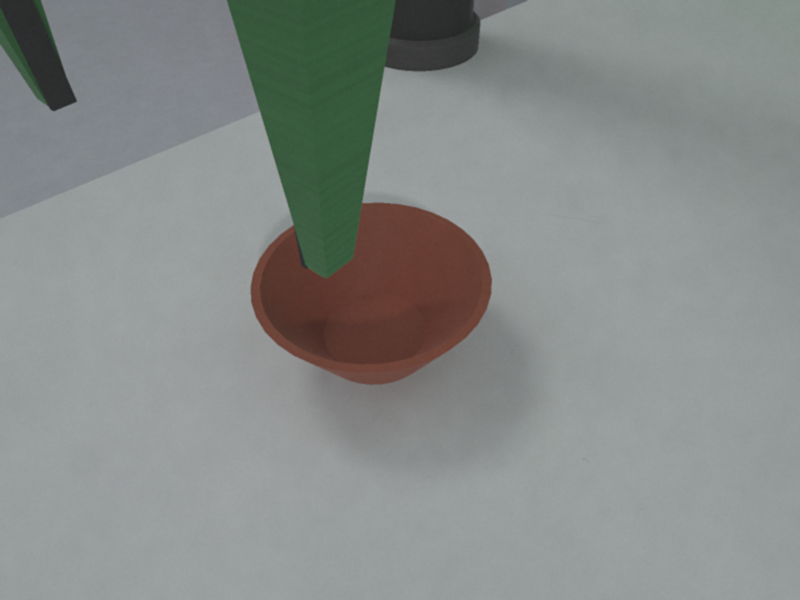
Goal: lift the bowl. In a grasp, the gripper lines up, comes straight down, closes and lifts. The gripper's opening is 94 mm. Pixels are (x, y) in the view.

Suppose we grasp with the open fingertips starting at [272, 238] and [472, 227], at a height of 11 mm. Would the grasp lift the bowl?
No
